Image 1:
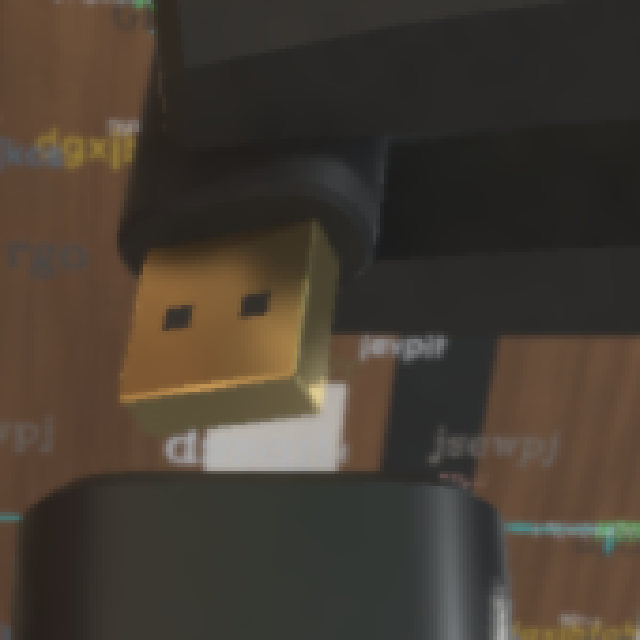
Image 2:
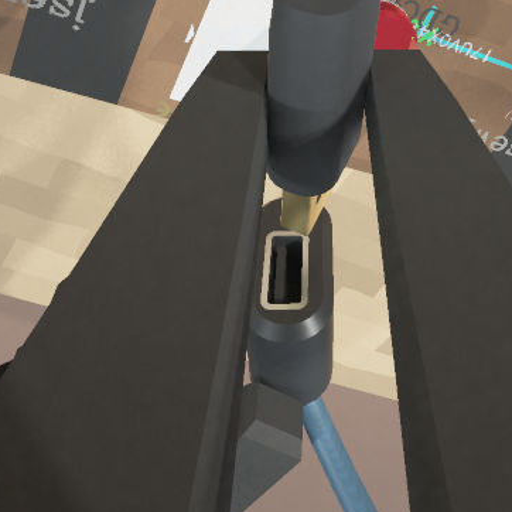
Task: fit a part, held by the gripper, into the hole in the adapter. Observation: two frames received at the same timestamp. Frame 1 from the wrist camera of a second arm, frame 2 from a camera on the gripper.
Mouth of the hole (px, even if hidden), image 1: (308, 509)
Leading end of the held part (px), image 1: (218, 408)
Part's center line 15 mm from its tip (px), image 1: (248, 218)
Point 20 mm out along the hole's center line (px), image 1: (301, 220)
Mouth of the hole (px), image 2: (285, 268)
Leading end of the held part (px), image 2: (310, 201)
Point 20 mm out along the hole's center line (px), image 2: (281, 172)
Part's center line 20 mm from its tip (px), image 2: (318, 111)
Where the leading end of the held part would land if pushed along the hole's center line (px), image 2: (310, 241)
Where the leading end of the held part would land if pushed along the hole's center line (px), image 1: (218, 538)

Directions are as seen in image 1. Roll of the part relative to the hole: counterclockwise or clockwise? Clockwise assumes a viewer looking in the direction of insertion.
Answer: Clockwise

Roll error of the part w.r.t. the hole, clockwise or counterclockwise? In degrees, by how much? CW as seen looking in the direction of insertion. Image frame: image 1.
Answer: 23 degrees clockwise

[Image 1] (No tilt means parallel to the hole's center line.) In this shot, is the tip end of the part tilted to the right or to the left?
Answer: It's tilted to the left.

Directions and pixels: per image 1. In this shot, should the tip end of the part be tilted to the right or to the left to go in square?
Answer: It should be tilted to the right.

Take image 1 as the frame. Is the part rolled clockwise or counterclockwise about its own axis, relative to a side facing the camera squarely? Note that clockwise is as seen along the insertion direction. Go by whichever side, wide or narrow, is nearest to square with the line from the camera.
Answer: Clockwise

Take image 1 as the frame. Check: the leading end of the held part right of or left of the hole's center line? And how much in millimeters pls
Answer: 5.2 mm left

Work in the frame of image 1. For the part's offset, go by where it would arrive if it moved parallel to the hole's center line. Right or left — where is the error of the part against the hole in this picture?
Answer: Left

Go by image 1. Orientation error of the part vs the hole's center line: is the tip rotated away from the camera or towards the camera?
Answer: Towards

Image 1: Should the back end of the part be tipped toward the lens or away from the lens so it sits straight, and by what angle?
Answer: Toward the lens, 4°

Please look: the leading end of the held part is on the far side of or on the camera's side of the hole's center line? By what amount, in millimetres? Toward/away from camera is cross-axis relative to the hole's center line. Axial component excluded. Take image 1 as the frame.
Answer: 3.7 mm to the far side

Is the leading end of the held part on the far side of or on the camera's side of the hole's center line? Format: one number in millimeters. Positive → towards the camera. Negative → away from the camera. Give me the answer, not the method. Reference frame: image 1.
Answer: -3.7

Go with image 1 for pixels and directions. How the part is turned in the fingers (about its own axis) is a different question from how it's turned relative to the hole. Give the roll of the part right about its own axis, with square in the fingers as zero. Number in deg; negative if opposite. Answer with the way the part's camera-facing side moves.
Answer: -24

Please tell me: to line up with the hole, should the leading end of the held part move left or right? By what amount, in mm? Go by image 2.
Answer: 4.0 mm left
